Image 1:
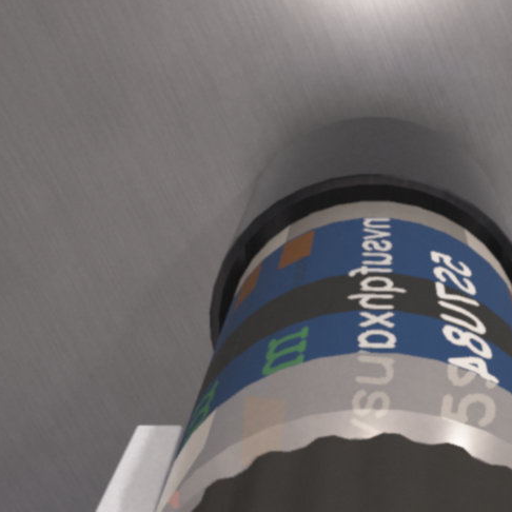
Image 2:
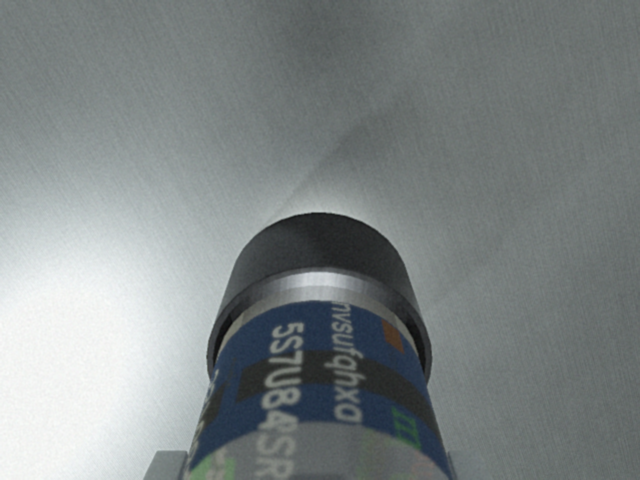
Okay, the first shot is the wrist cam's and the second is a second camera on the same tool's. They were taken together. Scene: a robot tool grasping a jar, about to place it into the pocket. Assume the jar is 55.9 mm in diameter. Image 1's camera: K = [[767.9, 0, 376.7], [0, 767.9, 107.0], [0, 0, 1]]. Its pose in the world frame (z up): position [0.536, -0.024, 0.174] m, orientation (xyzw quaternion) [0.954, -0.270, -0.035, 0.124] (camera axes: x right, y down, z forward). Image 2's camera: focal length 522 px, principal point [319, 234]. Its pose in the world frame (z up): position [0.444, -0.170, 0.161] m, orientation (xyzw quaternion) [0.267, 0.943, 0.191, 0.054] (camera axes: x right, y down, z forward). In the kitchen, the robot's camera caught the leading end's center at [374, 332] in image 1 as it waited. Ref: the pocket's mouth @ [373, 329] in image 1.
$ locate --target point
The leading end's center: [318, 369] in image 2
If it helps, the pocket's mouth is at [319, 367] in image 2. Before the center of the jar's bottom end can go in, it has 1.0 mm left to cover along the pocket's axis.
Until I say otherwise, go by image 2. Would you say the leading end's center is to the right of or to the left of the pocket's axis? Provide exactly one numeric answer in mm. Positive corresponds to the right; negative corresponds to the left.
-0.3
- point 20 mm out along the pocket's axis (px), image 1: [372, 392]
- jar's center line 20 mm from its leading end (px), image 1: [374, 395]
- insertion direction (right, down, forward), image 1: [0.00, -0.26, 0.97]
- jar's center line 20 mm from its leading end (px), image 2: [317, 420]
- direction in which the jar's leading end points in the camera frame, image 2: [0.00, -0.39, 0.92]
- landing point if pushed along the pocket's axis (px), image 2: [318, 367]
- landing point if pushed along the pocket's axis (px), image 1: [374, 329]
